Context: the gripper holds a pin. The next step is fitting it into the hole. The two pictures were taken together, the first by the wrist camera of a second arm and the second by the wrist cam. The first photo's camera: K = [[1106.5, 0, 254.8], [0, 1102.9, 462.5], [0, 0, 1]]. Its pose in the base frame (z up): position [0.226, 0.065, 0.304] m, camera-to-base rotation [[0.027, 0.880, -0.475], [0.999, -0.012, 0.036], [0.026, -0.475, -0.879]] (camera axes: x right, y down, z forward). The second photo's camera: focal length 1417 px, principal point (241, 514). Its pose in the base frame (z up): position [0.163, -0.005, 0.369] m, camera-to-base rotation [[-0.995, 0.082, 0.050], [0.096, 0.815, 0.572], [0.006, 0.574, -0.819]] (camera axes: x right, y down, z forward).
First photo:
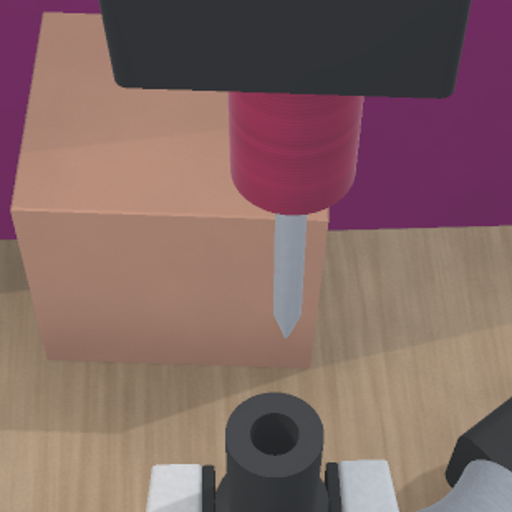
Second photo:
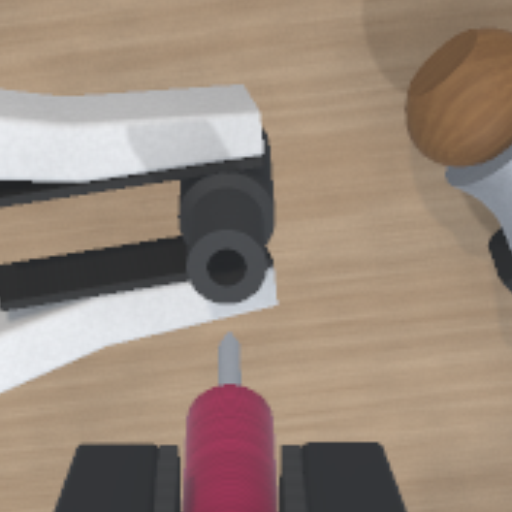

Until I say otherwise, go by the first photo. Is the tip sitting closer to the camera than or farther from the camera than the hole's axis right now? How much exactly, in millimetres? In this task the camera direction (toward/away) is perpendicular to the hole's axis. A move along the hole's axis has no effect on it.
farther, 0.3 mm
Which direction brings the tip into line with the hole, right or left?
left
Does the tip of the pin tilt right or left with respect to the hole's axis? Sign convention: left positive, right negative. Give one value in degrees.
-0.4
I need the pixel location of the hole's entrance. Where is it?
(274, 434)
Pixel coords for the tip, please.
(286, 336)
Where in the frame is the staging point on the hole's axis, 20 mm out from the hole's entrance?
(279, 316)
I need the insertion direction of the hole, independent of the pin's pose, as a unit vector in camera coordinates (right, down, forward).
[0.00, 0.48, 0.88]
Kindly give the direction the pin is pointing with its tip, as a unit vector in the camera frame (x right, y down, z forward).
[0.00, 0.48, 0.88]
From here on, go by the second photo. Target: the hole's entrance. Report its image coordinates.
(226, 267)
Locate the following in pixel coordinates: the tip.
(229, 332)
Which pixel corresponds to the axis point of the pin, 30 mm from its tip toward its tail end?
(230, 469)
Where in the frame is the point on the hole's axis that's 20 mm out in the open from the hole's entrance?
(226, 340)
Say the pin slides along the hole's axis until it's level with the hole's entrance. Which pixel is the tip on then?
(229, 272)
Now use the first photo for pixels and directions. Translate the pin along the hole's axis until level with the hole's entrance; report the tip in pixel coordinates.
(281, 431)
